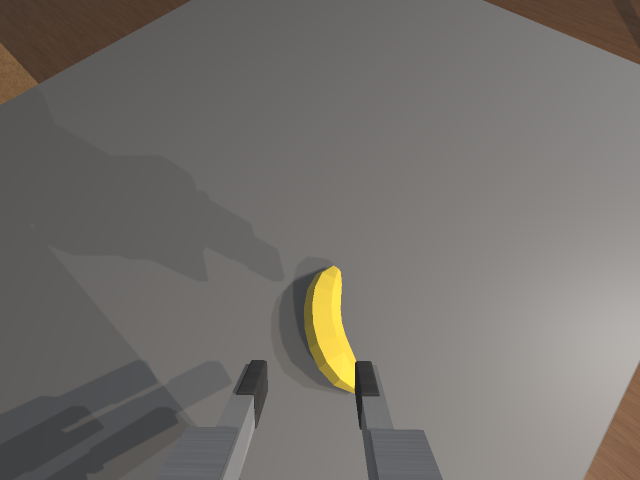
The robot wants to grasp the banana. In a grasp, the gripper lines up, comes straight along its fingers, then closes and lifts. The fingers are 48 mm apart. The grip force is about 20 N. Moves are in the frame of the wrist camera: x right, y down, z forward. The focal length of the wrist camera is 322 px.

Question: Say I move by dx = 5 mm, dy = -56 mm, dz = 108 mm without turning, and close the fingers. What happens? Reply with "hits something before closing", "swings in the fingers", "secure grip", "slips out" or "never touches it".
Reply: slips out

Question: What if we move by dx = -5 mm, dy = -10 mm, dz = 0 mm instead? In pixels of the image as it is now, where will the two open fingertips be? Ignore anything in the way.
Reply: (258, 358) and (345, 358)

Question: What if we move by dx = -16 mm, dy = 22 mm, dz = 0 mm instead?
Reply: (238, 416) and (325, 417)

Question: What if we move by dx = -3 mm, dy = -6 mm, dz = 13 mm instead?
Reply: (266, 356) and (347, 357)

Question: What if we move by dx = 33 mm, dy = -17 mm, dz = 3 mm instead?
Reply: (328, 343) and (414, 344)

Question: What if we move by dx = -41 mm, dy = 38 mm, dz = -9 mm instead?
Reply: (185, 455) and (276, 456)

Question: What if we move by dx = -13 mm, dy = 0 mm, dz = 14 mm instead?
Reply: (250, 365) and (330, 366)

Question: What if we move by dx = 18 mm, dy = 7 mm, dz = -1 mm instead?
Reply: (300, 388) and (388, 389)

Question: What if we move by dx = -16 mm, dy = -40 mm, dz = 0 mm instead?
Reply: (239, 303) and (326, 303)
